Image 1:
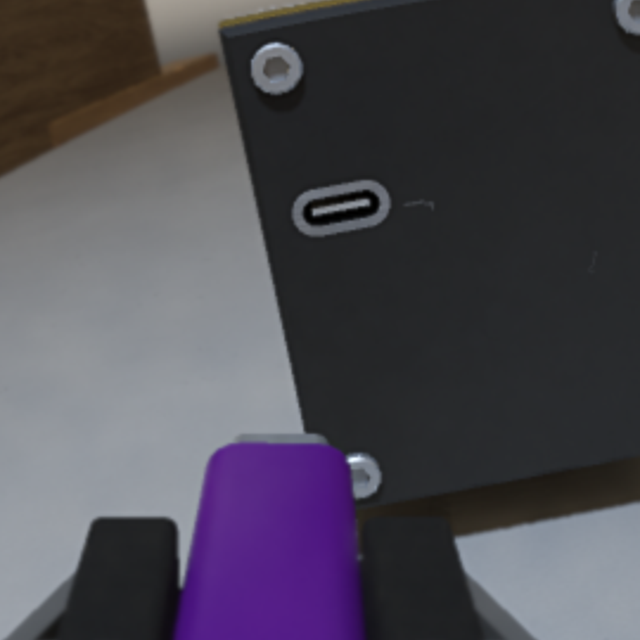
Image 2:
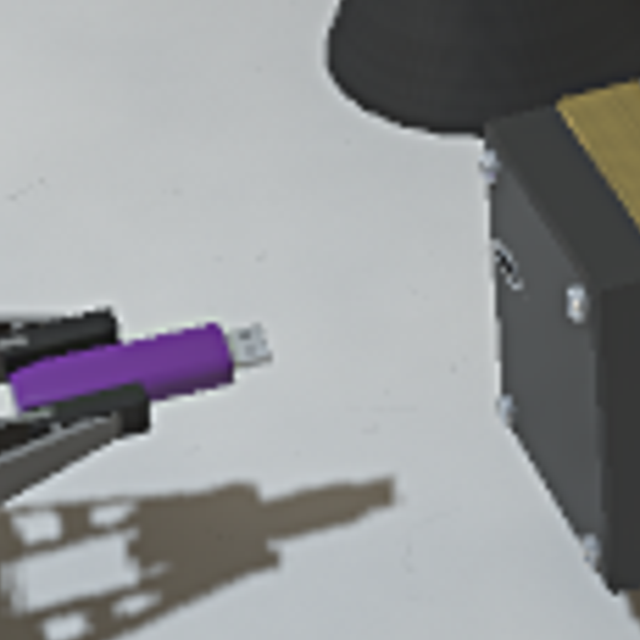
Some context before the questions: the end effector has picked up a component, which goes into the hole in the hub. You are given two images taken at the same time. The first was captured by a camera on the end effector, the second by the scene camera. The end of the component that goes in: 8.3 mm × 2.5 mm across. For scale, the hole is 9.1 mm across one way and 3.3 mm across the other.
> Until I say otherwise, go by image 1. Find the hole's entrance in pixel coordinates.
[341, 208]
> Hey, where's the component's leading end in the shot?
[280, 446]
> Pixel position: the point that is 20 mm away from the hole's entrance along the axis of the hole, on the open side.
[353, 247]
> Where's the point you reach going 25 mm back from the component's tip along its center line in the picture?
[272, 595]
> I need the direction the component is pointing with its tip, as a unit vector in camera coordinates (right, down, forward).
[0.03, -0.41, 0.91]
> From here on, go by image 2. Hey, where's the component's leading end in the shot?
[266, 344]
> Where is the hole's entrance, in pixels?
[508, 265]
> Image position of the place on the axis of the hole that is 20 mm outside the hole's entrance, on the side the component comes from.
[394, 293]
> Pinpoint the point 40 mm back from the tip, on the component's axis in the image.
[34, 395]
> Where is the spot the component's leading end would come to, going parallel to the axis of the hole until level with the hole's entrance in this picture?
[492, 287]
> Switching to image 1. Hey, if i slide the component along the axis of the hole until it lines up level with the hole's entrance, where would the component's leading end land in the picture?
[277, 311]
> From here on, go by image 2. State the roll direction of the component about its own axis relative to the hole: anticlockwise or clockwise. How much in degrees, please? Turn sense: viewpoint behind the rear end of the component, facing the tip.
clockwise, 12 degrees
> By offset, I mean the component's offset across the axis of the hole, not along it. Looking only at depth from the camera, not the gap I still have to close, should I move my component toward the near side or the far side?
Toward the near side.
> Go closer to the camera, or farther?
Closer.
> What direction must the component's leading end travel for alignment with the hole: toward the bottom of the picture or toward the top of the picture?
up
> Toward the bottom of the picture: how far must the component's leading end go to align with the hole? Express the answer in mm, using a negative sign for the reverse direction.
-3
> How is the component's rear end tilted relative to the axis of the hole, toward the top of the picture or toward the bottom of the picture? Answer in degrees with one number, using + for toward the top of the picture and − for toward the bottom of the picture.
1
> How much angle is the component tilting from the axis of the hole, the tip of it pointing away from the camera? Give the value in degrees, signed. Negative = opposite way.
-1
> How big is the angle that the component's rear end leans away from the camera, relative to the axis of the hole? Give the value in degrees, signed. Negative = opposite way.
1
